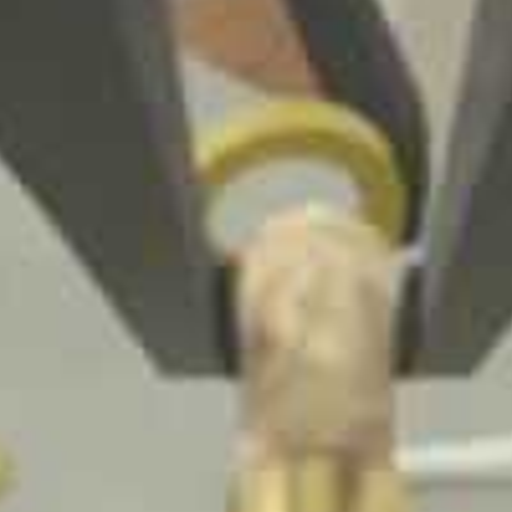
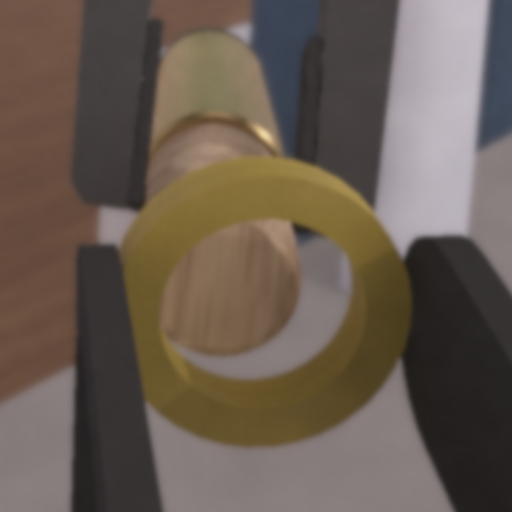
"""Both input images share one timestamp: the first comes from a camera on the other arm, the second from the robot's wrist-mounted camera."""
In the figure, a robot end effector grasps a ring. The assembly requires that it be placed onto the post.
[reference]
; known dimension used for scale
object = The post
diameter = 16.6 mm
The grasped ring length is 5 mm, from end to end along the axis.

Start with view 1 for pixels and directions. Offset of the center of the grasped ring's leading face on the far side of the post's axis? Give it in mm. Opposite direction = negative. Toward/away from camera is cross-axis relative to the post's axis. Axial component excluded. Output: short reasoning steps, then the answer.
View 1: leading end at [288, 225], post at [316, 249]
View 2: leading end at [252, 289], post at [217, 281]
Let g be the gap along the axis, d the offset away from view 1's camera, and s the offset to the right in view 1
s ≈ -3.2 mm
In view 1 it looks 2.8 mm out along the axis: 0.75 g - 0.67 d - 0.01 s = 2.8
In view 2 it looks 0.7 mm out along the axis: 0.34 g + 0.93 d - 0.13 s = 0.7
Solving: g = 3.0 mm, d = -0.8 mm
Final answer: -0.8
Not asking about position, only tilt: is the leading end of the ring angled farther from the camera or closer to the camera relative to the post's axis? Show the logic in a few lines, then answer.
Leading end at [288, 225]
10 mm back along its center line: [274, 171]
If it were straight, that would be at [289, 162]
The difference has a component of 7.4 px farther from the camera
At about 6.02 px/mm, that's 7.4 / 6.02 = 1.2 mm
Its back end leans asin(1.2 / 10) = 7° that way, so its leading end points closer to the camera
Final answer: Closer
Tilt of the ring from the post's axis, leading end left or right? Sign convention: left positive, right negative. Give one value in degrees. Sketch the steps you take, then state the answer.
Leading end at [288, 225]
10 mm back along its center line: [274, 171]
If it were straight, that would be at [289, 162]
The difference has a component of 14.4 px left
At about 8.35 px/mm, that's 14.4 / 8.35 = 1.7 mm
Its back end leans asin(1.7 / 10) = 10° that way, so its leading end points right
Final answer: -10
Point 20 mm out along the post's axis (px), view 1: [315, 125]
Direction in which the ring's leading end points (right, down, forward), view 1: [0.17, 0.77, -0.62]
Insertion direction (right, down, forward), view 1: [0.00, 0.85, -0.53]
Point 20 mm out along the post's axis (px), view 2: [220, 366]
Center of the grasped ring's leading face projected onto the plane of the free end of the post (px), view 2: [250, 278]
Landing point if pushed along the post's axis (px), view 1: [288, 244]
